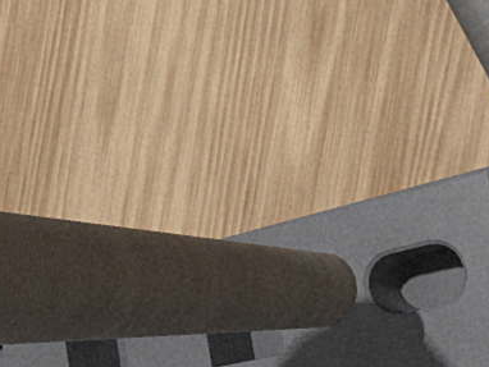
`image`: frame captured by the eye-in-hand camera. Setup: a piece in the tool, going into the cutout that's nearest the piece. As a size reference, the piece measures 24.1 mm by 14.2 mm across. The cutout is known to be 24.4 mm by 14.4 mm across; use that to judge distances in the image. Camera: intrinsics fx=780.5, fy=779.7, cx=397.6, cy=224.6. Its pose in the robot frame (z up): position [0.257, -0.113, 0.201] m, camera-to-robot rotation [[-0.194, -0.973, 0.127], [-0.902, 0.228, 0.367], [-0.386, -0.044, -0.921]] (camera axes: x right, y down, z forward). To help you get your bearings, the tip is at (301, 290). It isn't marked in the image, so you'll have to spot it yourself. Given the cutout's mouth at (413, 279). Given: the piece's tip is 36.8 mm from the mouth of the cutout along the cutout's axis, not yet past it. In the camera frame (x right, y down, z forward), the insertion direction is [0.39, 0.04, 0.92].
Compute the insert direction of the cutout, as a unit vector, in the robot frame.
[0.00, 0.00, -1.00]
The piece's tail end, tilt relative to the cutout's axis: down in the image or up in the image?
up
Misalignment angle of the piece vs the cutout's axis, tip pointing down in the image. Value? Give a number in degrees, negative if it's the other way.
3
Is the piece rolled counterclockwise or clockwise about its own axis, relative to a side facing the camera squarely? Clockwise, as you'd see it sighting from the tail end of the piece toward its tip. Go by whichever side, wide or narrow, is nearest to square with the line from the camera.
counterclockwise
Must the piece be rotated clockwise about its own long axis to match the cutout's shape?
no
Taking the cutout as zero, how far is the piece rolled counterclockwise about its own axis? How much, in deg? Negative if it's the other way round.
-11
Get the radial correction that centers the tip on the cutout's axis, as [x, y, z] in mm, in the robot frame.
[-0.5, -8.9, 0.0]
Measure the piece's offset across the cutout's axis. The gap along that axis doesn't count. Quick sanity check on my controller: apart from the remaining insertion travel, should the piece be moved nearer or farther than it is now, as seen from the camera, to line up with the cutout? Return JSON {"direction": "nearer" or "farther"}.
{"direction": "nearer"}
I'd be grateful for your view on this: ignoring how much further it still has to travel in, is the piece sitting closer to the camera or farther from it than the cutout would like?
farther
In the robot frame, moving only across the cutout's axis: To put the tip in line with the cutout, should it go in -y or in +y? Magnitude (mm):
8.9 mm -y
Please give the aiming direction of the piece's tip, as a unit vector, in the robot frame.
[-0.05, 0.00, -1.00]
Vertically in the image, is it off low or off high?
Low
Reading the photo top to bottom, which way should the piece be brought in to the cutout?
Toward the top
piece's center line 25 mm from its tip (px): (223, 287)
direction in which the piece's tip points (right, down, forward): [0.39, 0.09, 0.91]
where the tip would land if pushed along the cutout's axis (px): (379, 284)
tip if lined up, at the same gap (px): (342, 283)
